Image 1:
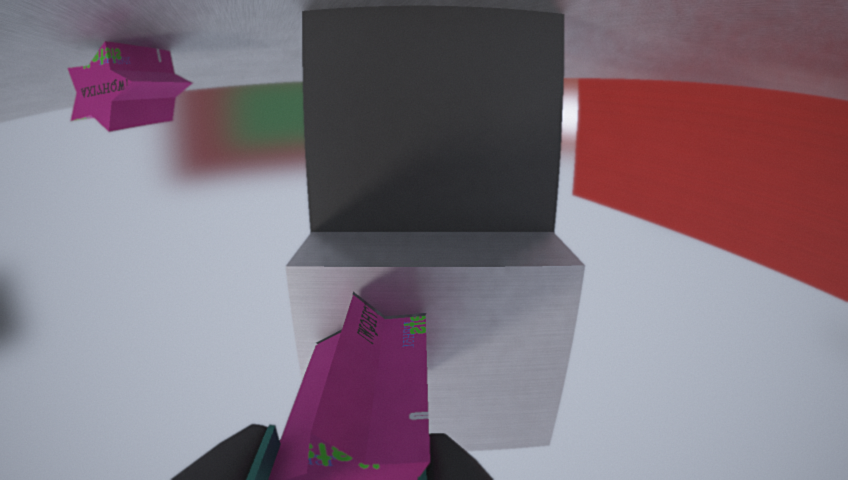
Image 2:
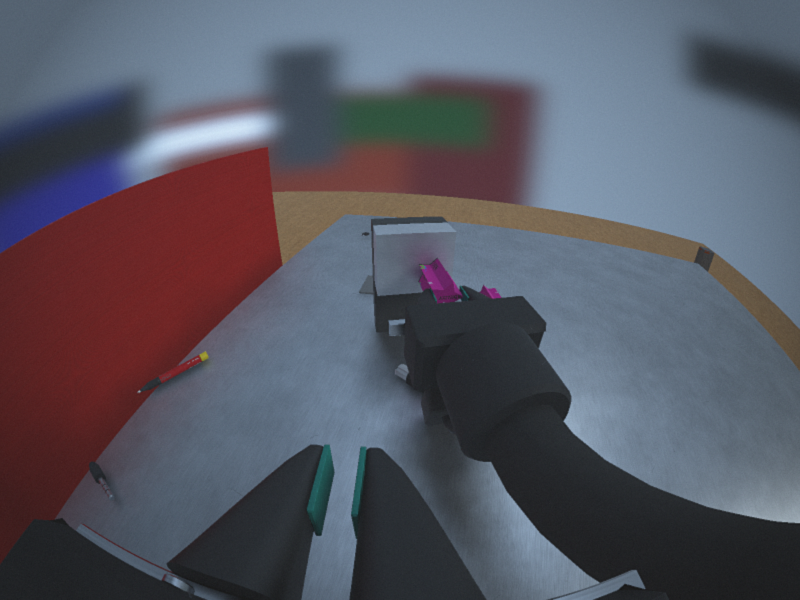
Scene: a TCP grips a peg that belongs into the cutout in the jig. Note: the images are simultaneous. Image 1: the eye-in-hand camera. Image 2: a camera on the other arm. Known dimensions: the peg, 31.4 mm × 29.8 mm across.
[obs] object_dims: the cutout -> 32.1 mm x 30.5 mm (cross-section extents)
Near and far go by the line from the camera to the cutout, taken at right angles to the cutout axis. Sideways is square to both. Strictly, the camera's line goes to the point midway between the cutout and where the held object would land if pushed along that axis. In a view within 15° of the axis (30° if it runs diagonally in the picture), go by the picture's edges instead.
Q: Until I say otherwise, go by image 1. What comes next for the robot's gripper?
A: It's lined up and straight, so guide it straight in.
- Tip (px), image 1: (375, 347)
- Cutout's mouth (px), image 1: (375, 344)
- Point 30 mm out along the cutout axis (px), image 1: (364, 419)
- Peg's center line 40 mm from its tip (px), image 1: (358, 457)
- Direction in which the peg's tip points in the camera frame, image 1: [0.00, -0.31, 0.95]
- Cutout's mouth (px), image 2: (431, 272)
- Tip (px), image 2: (431, 272)
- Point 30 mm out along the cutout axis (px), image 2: (439, 286)
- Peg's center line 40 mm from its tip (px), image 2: (443, 292)
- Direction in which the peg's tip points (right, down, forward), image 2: [-0.17, -0.52, 0.84]
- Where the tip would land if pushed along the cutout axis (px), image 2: (431, 272)
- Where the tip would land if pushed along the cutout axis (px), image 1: (375, 344)
